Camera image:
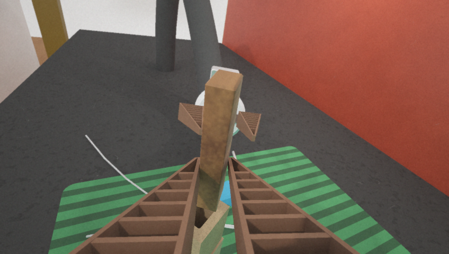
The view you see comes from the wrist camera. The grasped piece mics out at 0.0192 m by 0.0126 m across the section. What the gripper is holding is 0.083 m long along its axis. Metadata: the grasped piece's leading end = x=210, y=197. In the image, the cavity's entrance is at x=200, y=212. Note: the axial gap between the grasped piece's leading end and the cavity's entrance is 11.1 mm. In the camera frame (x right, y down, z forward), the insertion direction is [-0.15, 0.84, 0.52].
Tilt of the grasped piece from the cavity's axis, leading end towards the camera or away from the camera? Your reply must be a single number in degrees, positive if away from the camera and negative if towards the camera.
3.0

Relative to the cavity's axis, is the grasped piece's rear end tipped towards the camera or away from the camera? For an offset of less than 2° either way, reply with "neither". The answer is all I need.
towards

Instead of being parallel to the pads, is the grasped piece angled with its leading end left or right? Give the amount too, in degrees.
left, 5.1°

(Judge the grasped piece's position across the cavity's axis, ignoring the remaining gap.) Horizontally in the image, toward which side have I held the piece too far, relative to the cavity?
The right.

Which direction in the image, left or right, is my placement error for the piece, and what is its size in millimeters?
Right, 4.7 mm

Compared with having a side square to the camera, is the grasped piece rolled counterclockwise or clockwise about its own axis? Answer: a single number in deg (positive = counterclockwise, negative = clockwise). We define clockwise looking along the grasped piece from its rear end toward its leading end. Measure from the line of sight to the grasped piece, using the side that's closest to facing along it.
-11.0

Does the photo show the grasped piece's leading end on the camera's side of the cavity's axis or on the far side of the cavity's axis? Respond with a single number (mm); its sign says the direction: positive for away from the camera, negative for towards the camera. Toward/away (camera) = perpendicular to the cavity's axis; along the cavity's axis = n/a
3.7

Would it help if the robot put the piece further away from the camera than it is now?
No

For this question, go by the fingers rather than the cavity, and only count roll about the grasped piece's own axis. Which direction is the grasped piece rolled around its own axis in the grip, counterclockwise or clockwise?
clockwise

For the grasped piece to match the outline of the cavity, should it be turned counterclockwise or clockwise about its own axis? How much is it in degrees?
clockwise, 19.1°

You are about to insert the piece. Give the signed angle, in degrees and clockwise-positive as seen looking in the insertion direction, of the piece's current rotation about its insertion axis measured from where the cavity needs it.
-19.1°

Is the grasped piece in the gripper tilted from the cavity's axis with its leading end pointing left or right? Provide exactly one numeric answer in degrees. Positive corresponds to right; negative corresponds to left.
1.9

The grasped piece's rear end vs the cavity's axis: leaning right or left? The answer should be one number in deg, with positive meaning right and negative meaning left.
-1.9

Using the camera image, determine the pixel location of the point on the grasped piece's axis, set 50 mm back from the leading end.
x=218, y=137

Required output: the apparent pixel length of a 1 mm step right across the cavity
1.5

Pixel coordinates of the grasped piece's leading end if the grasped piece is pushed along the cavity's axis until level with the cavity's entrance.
x=208, y=208

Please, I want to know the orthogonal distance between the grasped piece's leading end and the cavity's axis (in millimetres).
6.0 mm
